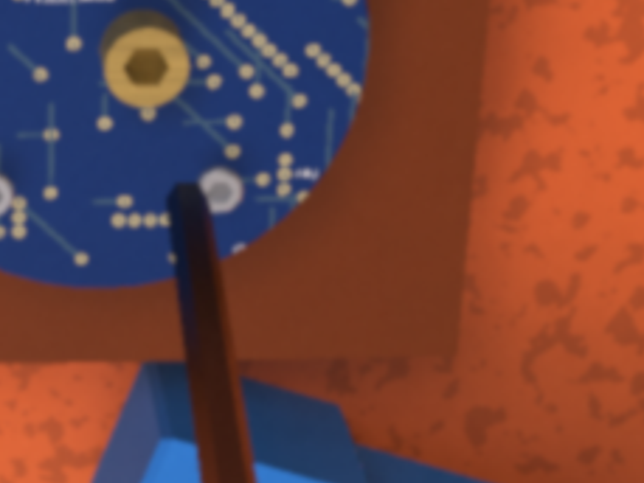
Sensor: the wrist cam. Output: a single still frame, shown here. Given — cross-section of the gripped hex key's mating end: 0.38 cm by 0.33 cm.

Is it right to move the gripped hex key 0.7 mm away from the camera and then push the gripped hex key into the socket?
Not yet. That move goes the wrong way. Swing the gripped hex key's tail end 3° right, pivoting on its tip. Shift the gripped hex key 0.7 mm towards the camera. Then push it straight in.
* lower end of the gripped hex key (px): (187, 198)
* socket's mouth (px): (147, 68)
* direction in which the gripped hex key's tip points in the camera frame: [0.05, -0.38, 0.92]
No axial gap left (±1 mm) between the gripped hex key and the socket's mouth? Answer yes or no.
no
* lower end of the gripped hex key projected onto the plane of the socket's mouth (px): (150, 73)
